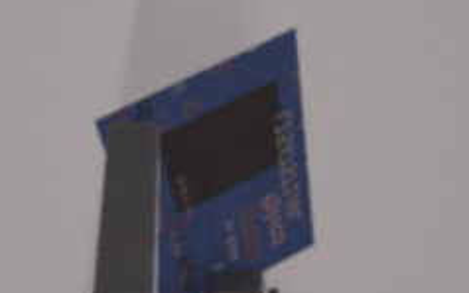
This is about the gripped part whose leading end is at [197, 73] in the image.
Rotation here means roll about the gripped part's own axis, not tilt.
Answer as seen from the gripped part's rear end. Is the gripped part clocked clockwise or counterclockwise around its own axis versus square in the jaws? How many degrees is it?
Clockwise, 26.5°

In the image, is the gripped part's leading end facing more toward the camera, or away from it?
Toward

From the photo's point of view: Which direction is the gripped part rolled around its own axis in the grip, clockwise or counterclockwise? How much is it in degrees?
Counterclockwise, 26.5°

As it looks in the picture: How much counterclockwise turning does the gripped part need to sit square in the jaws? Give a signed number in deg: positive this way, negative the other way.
-26.5
